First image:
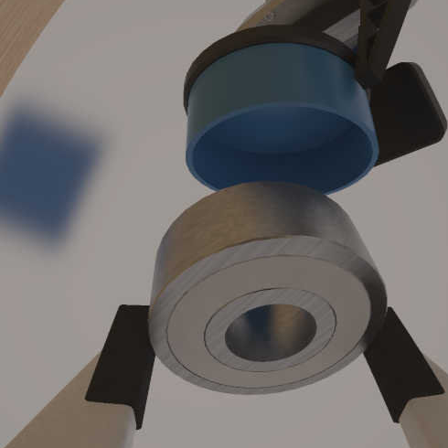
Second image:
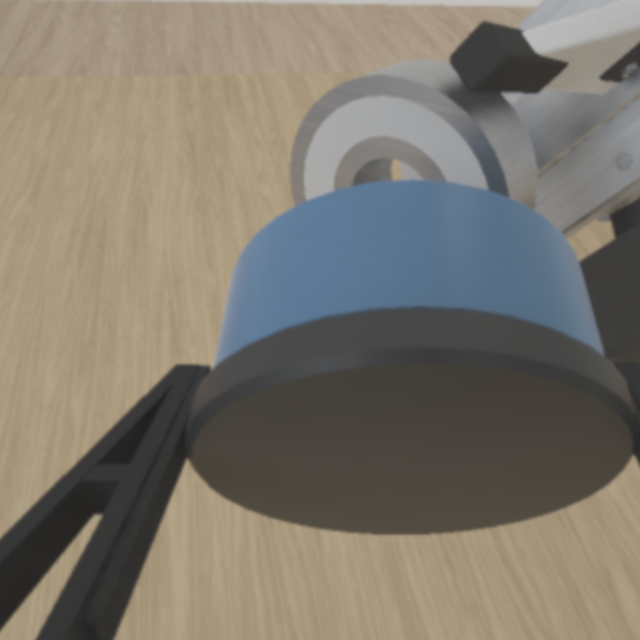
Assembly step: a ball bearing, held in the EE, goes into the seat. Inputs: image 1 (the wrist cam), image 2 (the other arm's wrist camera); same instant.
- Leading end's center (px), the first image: (260, 274)
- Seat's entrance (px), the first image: (282, 162)
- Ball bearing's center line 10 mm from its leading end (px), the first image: (266, 308)
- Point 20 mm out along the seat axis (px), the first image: (287, 236)
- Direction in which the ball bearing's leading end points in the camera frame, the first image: [-0.01, -0.65, 0.76]
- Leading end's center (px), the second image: (391, 203)
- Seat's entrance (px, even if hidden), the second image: (405, 310)
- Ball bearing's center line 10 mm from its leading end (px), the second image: (414, 186)
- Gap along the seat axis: 30 mm
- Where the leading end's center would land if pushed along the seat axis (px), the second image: (393, 339)
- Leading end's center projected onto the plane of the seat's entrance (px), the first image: (256, 154)
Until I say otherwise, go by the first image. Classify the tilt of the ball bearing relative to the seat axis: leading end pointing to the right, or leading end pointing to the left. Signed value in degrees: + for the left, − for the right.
8
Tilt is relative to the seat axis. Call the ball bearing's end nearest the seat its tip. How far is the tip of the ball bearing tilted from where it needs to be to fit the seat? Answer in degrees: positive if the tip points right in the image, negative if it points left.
-8°
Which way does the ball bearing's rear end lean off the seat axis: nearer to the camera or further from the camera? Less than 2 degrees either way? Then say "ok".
Nearer
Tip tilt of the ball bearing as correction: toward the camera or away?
As correction, the tip should be tilted 34° toward the camera.
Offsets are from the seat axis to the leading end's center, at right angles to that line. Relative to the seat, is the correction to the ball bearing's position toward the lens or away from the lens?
Away from the lens
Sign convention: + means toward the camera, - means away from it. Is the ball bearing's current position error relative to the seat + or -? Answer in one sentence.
The error is +.
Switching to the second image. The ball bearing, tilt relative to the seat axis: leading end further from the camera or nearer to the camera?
Nearer
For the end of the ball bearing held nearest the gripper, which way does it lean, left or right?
right
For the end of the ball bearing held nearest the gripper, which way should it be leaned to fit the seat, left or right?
left
